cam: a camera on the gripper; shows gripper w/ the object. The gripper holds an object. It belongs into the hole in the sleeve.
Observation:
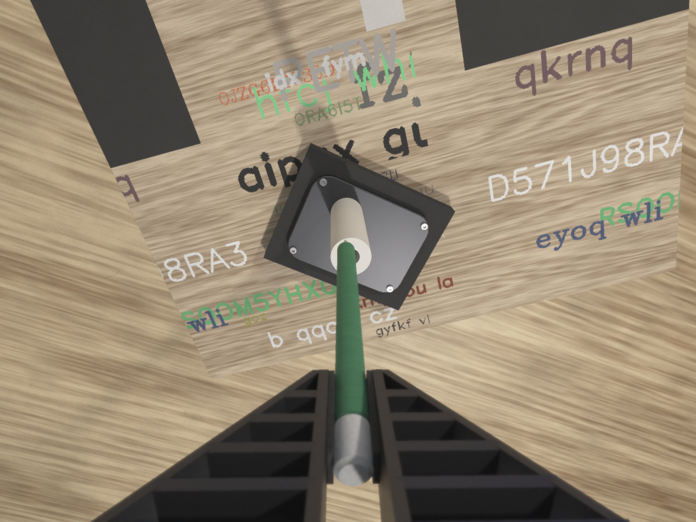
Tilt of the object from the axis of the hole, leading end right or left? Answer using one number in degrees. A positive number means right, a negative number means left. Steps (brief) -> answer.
Leading end at (345, 240)
50 mm back along its center line: (347, 288)
If it were straight, that would be at (349, 293)
The difference has a component of 2.2 px left
At about 2.88 px/mm, that's 2.2 / 2.88 = 0.8 mm
Its back end leans asin(0.8 / 50) = 1° that way, so its leading end points right
So: 1

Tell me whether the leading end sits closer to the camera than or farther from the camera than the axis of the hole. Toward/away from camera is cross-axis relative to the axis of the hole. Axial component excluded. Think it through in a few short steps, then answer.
Leading end at (345, 240), hole at (351, 256)
Gap along the axis ≈ 9.9 mm
Pushed straight in, it lands at (345, 232)
Its miss has a component of 24.4 px closer to the camera
Scale that way ≈ 1.95 px/mm
Offset = 24.4 / 1.95 = 12.5 mm
So: Closer

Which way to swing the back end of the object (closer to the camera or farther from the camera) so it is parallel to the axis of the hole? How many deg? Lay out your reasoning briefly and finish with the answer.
If it were straight, the object would be seen about 21° from end-on
It's seen about 19° from end-on
Its back end leans 21 - 19 = 2° closer to the camera, so its leading end points farther from the camera
So: Farther, 2°
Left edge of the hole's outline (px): (342, 257)
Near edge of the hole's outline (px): (350, 248)
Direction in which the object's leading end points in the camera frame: [-0.02, -0.38, 0.93]
